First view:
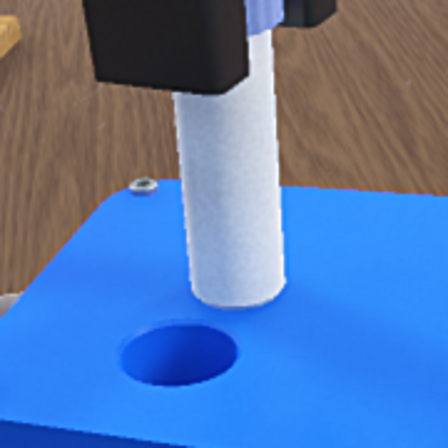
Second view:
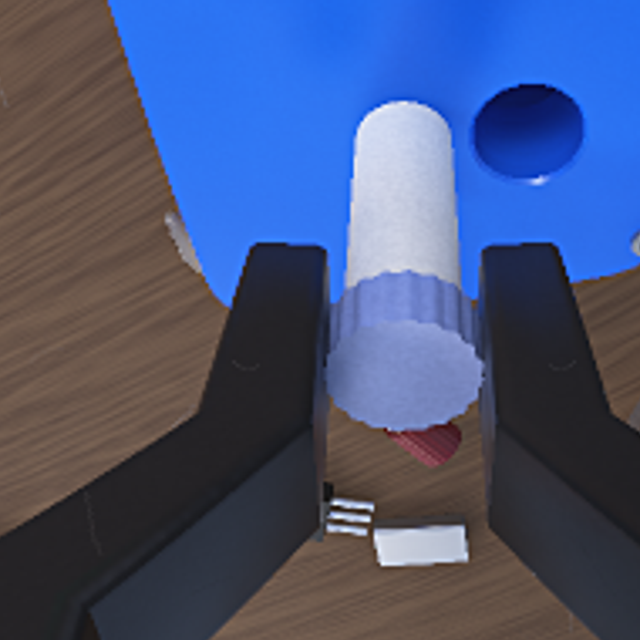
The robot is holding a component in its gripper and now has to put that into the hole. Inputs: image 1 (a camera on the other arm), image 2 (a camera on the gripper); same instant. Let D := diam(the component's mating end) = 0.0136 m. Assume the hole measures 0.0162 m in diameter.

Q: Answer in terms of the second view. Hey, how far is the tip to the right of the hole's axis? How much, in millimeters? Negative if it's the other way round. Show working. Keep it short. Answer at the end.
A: Tip at (403,139), hole at (529,135)
Gap along the axis ≈ 0.2 mm
Pushed straight in, it lands at (403,138)
Its miss has a component of 125.7 px to the left
Scale that way ≈ 7.03 px/mm
Offset = 125.7 / 7.03 = 17.9 mm
So: -17.9

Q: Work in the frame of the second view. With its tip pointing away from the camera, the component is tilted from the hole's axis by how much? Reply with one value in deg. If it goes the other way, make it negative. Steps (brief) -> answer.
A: Tip at (403,139)
30 mm back along its center line: (403,270)
If it were straight, that would be at (402,270)
The difference has a component of 0.1 px further from the camera
At about 6.45 px/mm, that's 0.1 / 6.45 = 0.0 mm
Its rear end leans asin(0.0 / 30) = 0° that way
So: 0

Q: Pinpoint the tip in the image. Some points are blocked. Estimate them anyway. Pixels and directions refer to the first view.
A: (238,288)

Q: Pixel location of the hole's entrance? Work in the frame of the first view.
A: (178,350)

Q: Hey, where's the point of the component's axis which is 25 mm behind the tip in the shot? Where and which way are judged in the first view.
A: (226,130)

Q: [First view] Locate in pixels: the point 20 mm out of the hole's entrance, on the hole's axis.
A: (165,219)

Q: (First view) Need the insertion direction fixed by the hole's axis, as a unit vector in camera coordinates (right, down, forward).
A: [0.10, 0.87, 0.49]

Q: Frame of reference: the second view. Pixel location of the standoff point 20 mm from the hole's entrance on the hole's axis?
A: (544,216)

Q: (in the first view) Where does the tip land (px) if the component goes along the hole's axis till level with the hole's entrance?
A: (238,289)
